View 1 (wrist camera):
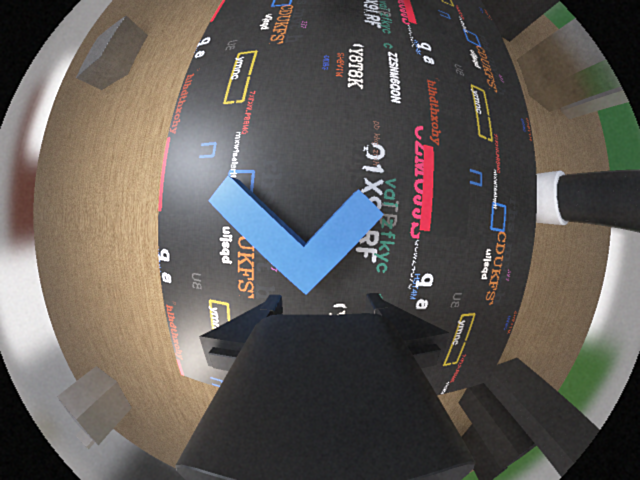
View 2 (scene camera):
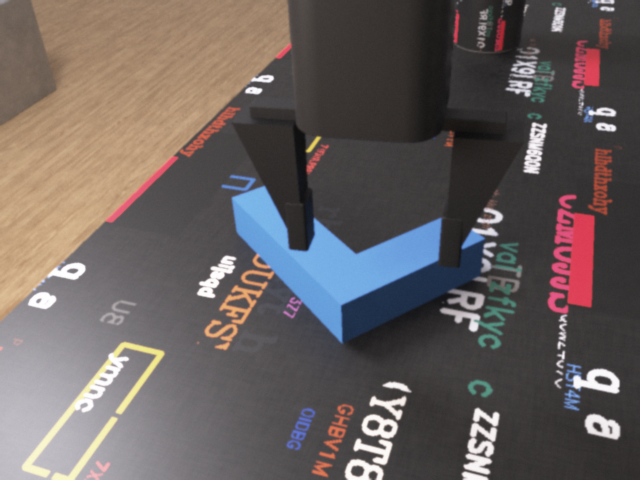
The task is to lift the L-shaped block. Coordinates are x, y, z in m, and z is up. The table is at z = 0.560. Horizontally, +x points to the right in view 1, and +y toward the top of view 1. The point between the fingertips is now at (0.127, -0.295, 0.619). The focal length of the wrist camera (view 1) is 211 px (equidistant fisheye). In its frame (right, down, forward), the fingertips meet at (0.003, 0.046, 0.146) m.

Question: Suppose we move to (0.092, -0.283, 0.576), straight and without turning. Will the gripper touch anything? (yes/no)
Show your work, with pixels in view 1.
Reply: Path of the gripper's tip: (324, 304) to (285, 272)
Height above the table: 0.059 m to 0.016 m
After 0.043 m, a finger hits the L-shaped block at (329, 271).
Answer: yes

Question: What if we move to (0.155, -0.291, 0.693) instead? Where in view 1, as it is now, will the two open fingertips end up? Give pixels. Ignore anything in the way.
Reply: (321, 371) and (455, 353)

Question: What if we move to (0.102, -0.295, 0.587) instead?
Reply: (261, 288) and (329, 288)

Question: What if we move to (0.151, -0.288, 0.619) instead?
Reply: (316, 296) and (397, 293)

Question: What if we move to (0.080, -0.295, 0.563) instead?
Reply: (247, 279) and (306, 279)
